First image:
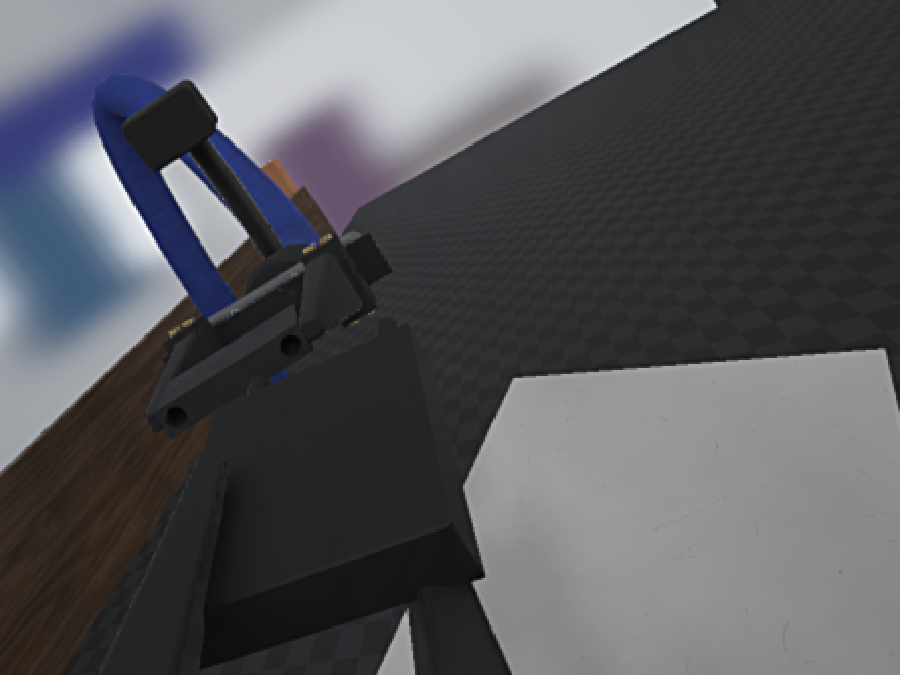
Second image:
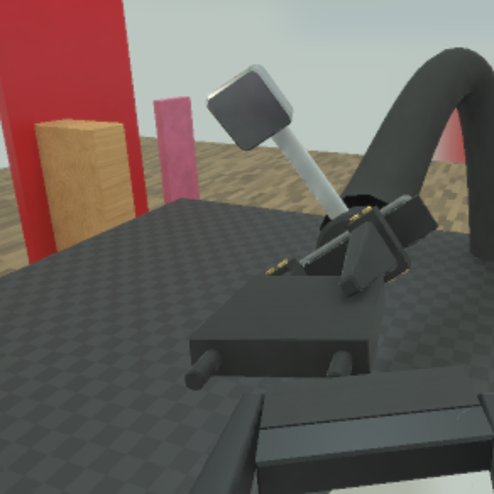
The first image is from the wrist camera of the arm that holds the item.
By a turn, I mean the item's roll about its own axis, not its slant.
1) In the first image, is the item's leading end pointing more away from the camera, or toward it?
away
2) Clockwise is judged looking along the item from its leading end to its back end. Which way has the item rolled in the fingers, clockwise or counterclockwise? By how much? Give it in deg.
30° clockwise
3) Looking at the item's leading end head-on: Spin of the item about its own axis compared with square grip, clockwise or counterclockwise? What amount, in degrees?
30° clockwise
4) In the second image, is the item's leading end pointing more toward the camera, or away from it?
toward
